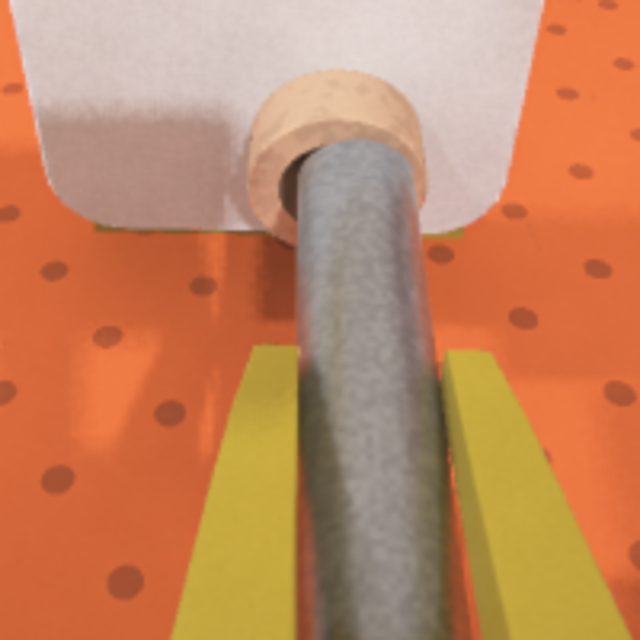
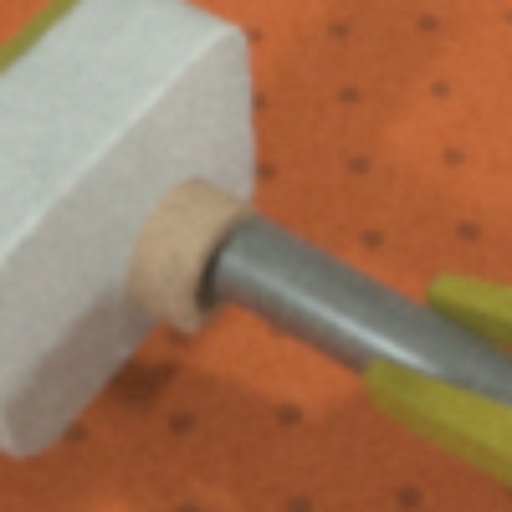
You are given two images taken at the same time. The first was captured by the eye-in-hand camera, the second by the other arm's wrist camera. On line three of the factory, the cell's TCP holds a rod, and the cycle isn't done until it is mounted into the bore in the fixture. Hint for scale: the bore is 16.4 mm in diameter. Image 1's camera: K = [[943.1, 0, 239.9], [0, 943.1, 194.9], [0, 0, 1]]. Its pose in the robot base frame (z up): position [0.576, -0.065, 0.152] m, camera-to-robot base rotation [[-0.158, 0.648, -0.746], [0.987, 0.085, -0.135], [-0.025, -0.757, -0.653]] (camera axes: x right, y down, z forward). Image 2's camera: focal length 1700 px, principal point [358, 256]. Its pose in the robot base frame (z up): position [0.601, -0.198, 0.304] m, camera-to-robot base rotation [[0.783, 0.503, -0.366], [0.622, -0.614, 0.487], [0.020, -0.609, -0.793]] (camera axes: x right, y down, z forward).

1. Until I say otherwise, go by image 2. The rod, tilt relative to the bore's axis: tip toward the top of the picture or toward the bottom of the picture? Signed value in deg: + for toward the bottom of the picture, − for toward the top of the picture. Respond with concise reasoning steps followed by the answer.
Tip at [236, 252]
50 mm back along its center line: [484, 392]
If it were straight, that would be at [484, 385]
The difference has a component of 6.6 px toward the bottom of the picture
At about 6.05 px/mm, that's 6.6 / 6.05 = 1.1 mm
Its tail end leans asin(1.1 / 50) = 1° that way, so its tip points toward the top of the picture
Final answer: -1

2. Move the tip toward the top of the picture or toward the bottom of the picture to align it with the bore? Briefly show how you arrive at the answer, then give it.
Tip at [236, 252], bore at [222, 269]
Gap along the axis ≈ 1.4 mm
Pushed straight in, it lands at [229, 248]
Its miss has a component of 21.7 px toward the top of the picture
Scale that way ≈ 5.73 px/mm
Offset = 21.7 / 5.73 = 3.8 mm
Final answer: down

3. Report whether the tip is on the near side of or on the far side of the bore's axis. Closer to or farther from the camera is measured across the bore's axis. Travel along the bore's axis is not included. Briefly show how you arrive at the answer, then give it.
Image 2: tip at [236, 252], bore at [222, 269]
Image 1: tip at [355, 178], bore at [336, 190]
Let g be the gap along the axis, d the offset away from image 2's camera, and s the offset downward in image 2
s ≈ -3.8 mm
In image 2 it looks 0.6 mm out along the axis: 0.93 g + 0.38 d = 0.6
In image 1 it looks 2.6 mm across the axis (right is positive): 0.46 d - 0.89 s = 2.6
Solving: g = 1.3 mm, d = -1.7 mm
Final answer: near side
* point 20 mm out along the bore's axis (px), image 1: [339, 294]
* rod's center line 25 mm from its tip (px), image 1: [363, 323]
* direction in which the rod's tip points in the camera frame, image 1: [0.05, -0.70, 0.72]
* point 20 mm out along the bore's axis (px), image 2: [317, 321]
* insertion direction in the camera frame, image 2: [-0.84, -0.44, 0.32]
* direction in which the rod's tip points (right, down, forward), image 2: [-0.84, -0.47, 0.26]
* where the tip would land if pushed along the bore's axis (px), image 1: [354, 171]
